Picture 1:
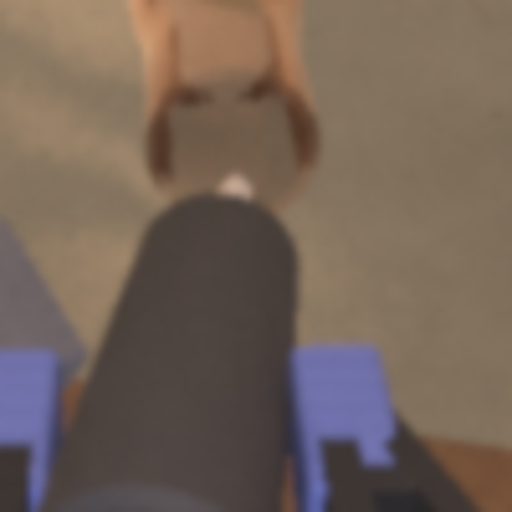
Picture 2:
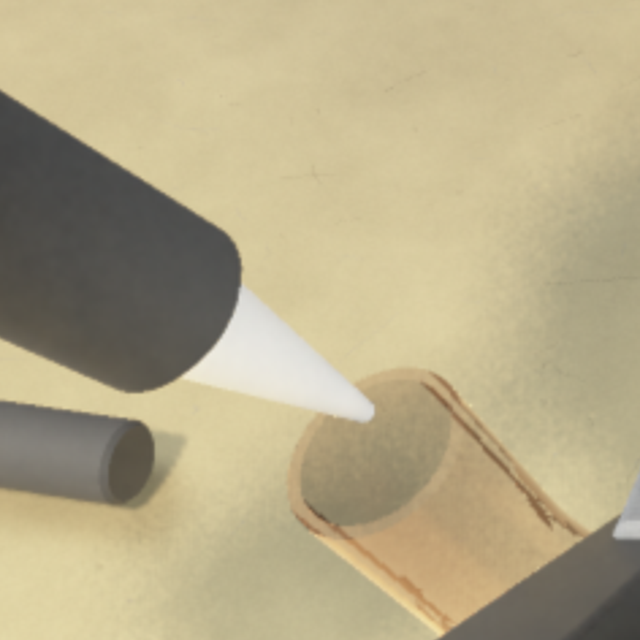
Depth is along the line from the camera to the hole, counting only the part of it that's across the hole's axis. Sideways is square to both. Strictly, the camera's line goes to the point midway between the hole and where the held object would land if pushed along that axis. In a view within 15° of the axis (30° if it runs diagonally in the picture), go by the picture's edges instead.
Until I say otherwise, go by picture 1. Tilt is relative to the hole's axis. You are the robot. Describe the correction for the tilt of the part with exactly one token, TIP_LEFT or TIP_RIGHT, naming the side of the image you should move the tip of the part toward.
TIP_LEFT
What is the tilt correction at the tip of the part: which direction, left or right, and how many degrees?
Left, 6°
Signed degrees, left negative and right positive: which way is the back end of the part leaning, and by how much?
-6°
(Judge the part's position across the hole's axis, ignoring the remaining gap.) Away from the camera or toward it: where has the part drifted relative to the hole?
Away from it
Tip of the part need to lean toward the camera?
Yes
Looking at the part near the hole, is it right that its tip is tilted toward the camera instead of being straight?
No
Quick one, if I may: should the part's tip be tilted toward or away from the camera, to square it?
Toward
